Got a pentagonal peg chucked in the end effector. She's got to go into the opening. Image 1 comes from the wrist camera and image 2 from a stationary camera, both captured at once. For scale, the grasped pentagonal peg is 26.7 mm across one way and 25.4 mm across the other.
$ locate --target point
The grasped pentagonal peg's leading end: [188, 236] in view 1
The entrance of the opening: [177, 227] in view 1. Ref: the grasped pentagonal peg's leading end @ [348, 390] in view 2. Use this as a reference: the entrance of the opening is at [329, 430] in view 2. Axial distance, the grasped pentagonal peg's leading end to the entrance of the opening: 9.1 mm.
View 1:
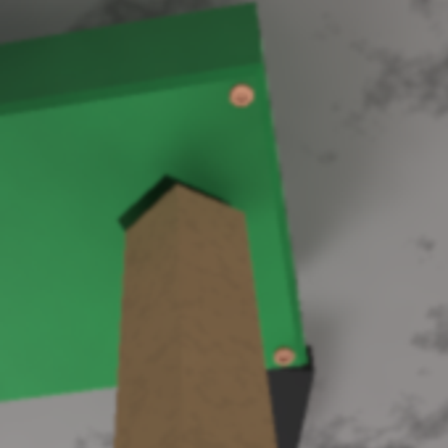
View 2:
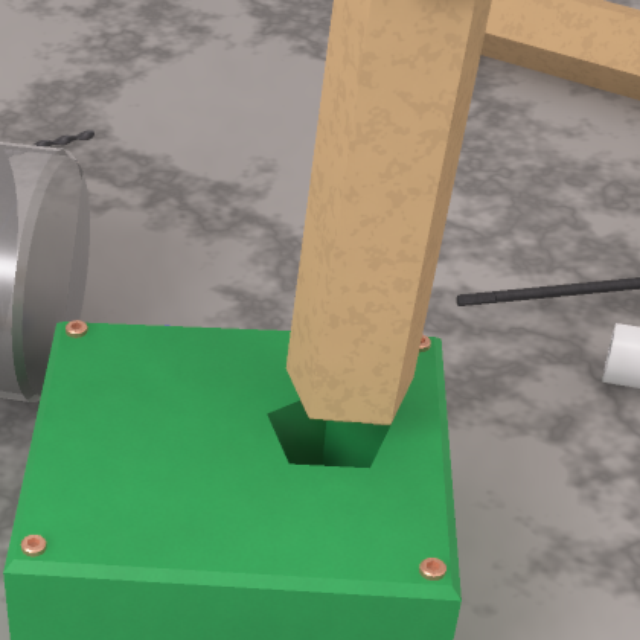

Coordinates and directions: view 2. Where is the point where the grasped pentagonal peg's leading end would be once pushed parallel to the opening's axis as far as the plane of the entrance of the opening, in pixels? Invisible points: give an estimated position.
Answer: [345, 423]
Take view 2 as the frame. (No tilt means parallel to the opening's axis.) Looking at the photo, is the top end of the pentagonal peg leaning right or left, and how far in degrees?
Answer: Right, 2°
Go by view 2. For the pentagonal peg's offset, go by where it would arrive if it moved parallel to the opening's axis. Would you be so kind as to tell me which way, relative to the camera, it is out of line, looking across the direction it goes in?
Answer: Away from the camera
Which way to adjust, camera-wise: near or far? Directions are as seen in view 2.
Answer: Near.
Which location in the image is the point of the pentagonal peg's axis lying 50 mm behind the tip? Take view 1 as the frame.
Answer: [194, 376]
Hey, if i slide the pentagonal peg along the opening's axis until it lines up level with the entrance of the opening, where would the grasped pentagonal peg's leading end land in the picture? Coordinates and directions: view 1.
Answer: [188, 216]
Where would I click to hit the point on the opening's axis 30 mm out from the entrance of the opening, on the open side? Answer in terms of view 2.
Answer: [341, 315]
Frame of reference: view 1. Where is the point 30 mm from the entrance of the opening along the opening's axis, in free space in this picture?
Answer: [172, 300]
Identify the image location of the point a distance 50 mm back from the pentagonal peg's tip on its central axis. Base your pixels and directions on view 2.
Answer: [383, 183]
